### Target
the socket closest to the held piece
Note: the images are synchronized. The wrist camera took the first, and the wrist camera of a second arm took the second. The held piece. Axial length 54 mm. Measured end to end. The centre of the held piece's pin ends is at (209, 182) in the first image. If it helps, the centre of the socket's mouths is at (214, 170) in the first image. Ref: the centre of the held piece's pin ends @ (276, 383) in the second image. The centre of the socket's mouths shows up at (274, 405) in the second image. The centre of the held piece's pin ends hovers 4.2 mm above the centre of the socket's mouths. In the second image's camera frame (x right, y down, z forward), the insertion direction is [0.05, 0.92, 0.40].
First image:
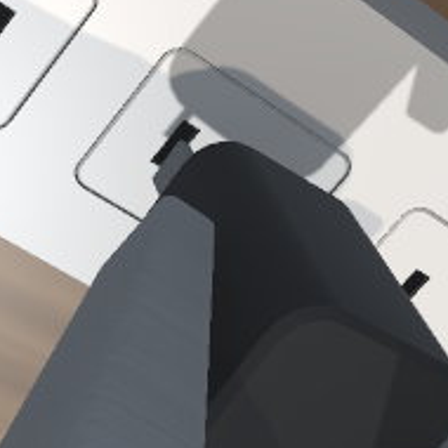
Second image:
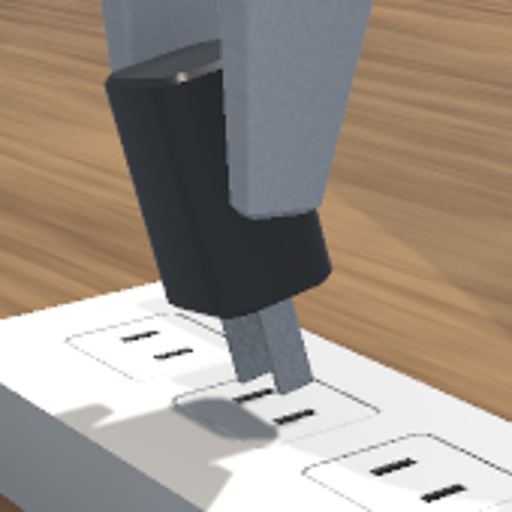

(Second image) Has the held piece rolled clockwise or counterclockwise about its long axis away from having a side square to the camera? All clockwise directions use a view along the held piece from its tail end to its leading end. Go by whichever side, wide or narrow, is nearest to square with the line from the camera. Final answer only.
Counterclockwise
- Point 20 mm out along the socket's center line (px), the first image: (220, 250)
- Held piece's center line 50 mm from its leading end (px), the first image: (321, 407)
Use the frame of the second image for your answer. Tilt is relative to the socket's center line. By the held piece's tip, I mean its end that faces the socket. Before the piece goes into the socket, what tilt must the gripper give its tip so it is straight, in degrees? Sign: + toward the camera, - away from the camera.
-2°
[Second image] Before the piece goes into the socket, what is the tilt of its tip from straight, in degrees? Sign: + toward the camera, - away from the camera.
+2°
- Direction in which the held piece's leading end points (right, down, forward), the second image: [0.24, 0.90, 0.37]
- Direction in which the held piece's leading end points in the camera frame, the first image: [-0.31, -0.45, 0.84]
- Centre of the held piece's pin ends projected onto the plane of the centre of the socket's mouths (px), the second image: (277, 407)
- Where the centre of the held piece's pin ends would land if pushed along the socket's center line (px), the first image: (208, 167)
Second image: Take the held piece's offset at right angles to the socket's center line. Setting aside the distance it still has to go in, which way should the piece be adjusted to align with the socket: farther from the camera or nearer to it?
Farther
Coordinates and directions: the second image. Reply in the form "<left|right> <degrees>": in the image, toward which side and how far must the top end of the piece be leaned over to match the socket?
right 11
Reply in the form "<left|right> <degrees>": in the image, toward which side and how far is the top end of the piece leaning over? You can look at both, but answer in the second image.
left 11
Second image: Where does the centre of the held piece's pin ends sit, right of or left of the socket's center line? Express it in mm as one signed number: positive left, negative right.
-0.5
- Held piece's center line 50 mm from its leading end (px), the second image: (193, 85)
